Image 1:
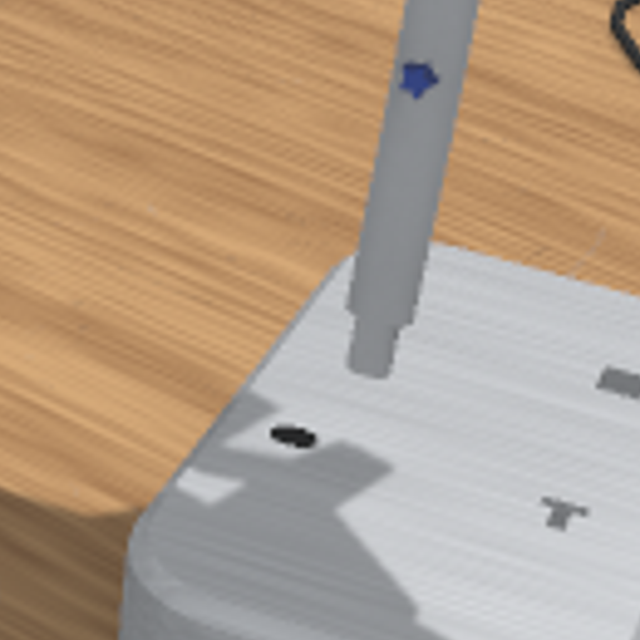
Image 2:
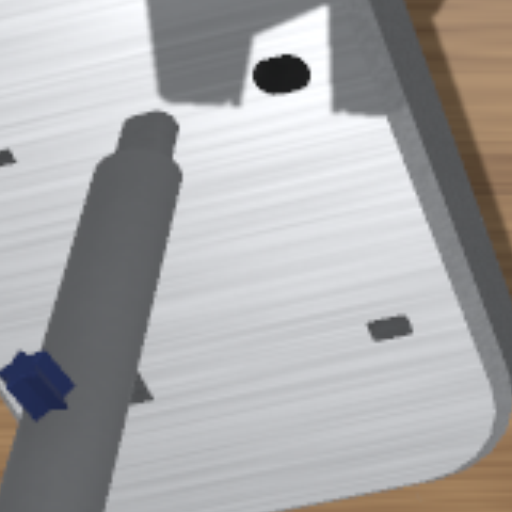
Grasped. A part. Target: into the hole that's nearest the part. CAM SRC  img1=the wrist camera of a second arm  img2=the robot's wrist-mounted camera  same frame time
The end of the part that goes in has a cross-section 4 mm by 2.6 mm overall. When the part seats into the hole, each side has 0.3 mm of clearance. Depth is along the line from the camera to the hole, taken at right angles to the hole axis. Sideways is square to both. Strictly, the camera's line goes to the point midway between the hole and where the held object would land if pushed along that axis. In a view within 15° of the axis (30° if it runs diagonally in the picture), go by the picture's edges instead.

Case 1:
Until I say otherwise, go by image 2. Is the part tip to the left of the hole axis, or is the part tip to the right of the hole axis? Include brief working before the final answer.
Tip at (151, 126), hole at (281, 75)
Gap along the axis ≈ 10.9 mm
Pushed straight in, it lands at (184, 58)
Its miss has a component of 95.7 px to the left
Scale that way ≈ 13.53 px/mm
Offset = 95.7 / 13.53 = 7.1 mm
Answer: left
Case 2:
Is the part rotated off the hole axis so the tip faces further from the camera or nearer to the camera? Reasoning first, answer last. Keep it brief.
If it were straight, the part would be seen about 33° from end-on
It's seen about 41° from end-on
Its back end leans 41 - 33 = 8° further from the camera, so its tip points nearer to the camera
Answer: nearer
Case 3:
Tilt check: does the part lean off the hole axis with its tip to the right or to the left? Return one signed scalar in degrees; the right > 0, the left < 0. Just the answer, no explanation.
-6
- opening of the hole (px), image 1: (294, 436)
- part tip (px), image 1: (367, 371)
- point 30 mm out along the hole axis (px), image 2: (200, 296)
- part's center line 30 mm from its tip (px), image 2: (63, 457)
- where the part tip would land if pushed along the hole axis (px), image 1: (352, 473)
